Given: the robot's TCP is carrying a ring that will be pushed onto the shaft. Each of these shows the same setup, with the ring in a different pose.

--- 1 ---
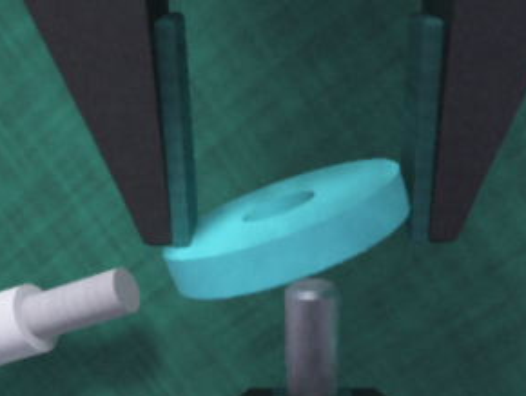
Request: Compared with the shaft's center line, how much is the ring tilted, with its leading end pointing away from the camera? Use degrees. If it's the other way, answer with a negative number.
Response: 0

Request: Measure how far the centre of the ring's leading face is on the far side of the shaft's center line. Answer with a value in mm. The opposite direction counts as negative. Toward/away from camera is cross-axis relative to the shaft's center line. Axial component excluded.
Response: -5.0

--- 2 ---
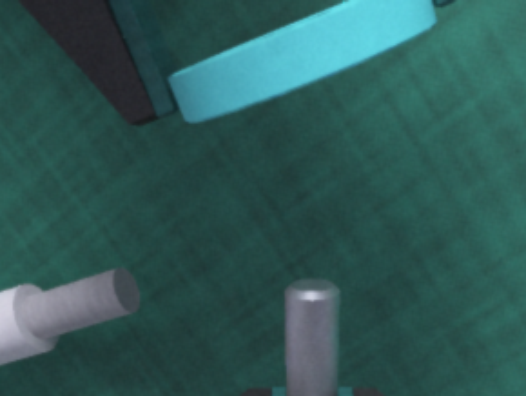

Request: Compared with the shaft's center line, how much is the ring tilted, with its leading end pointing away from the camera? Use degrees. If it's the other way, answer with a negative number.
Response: -1

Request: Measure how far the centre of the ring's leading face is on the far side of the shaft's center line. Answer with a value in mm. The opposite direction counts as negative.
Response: -3.7

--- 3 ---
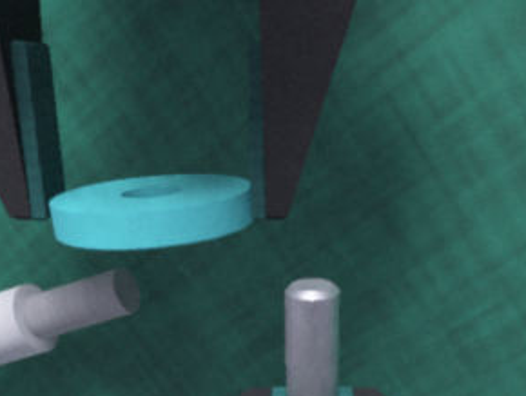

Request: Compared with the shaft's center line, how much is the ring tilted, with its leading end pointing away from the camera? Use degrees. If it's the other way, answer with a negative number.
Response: -2

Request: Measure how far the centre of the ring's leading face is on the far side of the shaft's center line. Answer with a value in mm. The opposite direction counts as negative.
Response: 25.6

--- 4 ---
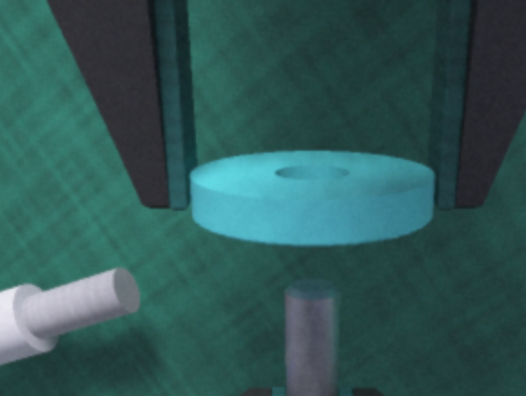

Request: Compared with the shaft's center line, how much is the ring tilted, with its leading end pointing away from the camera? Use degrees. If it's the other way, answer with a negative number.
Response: 0

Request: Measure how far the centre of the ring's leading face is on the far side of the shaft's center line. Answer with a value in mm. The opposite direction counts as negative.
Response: 0.0

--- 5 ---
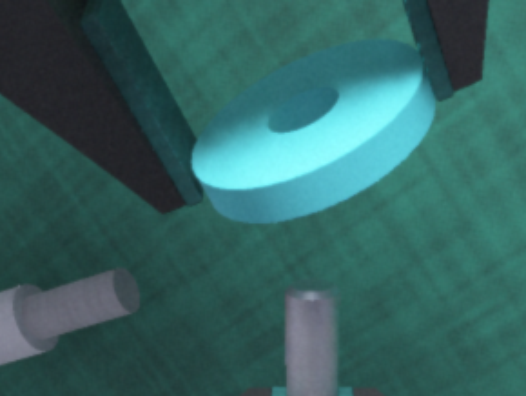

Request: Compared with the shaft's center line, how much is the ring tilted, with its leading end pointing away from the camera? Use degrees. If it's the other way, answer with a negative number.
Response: 19

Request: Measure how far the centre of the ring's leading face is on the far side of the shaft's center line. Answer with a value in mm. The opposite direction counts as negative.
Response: 2.1

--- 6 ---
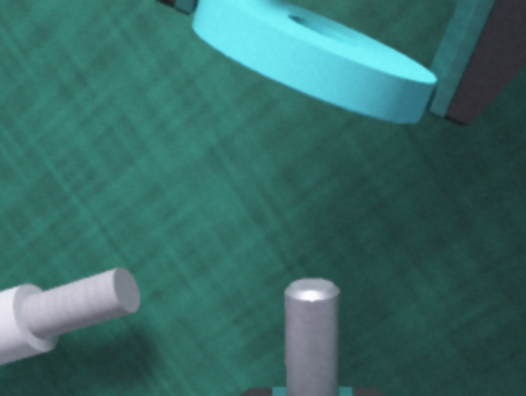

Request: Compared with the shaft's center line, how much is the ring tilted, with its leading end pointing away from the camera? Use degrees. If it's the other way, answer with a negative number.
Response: 4

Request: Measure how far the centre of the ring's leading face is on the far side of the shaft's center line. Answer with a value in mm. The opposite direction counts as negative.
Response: 7.2

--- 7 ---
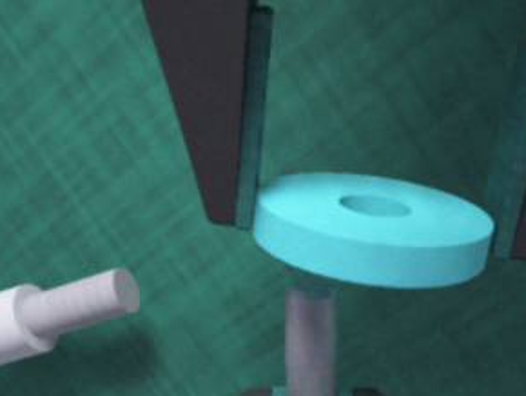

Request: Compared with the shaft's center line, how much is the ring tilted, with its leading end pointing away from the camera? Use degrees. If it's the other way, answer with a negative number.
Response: 3

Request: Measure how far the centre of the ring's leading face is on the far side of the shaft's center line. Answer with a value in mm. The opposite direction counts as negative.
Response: 0.9
